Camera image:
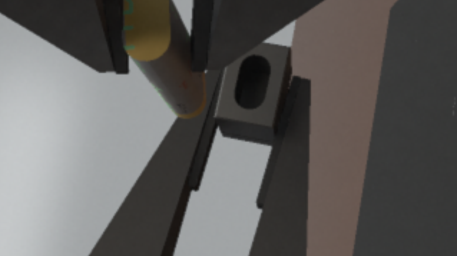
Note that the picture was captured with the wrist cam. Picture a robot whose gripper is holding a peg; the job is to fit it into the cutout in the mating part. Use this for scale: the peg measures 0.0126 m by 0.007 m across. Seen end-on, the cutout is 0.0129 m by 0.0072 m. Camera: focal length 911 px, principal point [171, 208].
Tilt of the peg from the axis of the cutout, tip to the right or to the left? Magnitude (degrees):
Right, 1°
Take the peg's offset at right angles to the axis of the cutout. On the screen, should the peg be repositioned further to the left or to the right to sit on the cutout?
It should be repositioned further to the right.
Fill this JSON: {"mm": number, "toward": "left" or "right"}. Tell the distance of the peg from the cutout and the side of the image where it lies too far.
{"mm": 10.1, "toward": "left"}
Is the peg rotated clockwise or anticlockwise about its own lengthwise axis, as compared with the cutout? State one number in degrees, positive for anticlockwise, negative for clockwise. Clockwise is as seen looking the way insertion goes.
16
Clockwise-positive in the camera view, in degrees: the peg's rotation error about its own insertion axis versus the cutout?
-16°
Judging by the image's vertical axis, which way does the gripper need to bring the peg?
Up
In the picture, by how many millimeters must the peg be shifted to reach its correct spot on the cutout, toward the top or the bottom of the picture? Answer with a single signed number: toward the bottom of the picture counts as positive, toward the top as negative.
-10.4 mm
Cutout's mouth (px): [252, 82]
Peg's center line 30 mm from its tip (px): [157, 37]
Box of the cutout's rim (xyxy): [234, 54, 270, 109]
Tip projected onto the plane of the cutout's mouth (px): [208, 128]
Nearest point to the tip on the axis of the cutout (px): [240, 27]
